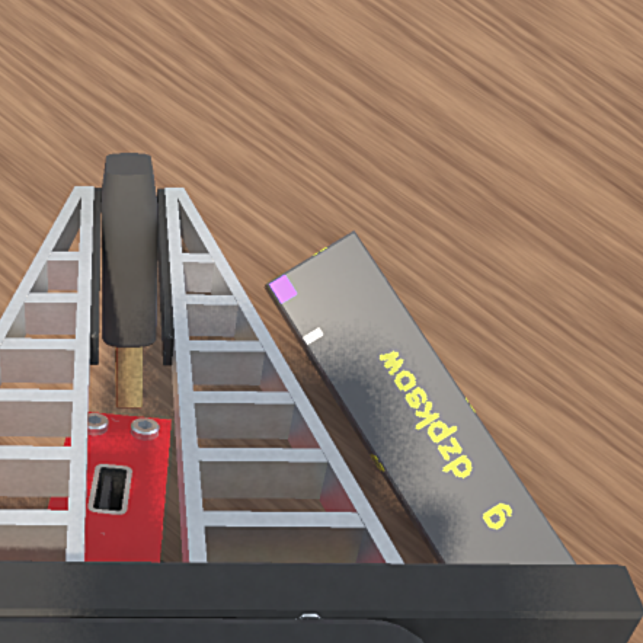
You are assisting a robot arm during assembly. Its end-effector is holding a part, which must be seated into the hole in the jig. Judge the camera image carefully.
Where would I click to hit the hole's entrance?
[110, 488]
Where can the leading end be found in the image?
[128, 391]
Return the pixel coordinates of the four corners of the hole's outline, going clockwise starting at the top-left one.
[100, 466], [127, 469], [121, 511], [92, 508]
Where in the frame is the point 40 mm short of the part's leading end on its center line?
[129, 172]
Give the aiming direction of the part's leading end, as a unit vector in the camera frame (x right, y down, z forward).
[0.00, 0.96, 0.26]
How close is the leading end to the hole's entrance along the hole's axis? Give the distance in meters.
0.022 m
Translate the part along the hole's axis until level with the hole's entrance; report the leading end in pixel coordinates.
[121, 498]
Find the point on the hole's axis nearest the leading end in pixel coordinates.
[117, 382]
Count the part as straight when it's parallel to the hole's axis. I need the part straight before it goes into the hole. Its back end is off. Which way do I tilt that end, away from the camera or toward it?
Toward the camera.
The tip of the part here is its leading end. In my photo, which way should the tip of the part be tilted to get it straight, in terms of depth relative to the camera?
Away from the camera
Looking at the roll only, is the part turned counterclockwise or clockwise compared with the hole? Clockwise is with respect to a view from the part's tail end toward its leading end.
counterclockwise
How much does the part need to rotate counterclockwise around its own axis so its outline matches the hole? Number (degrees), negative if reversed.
-6
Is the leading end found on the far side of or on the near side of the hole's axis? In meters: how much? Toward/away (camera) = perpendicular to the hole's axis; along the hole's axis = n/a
near side, 0.003 m
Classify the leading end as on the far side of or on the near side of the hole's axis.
near side
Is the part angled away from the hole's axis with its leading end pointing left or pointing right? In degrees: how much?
right, 3 degrees
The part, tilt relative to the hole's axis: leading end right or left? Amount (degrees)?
right, 3 degrees
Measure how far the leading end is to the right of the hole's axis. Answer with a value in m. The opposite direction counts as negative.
0.002
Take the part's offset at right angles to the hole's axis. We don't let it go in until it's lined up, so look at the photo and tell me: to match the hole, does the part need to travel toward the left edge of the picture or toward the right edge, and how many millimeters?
Toward the left edge, 2 mm
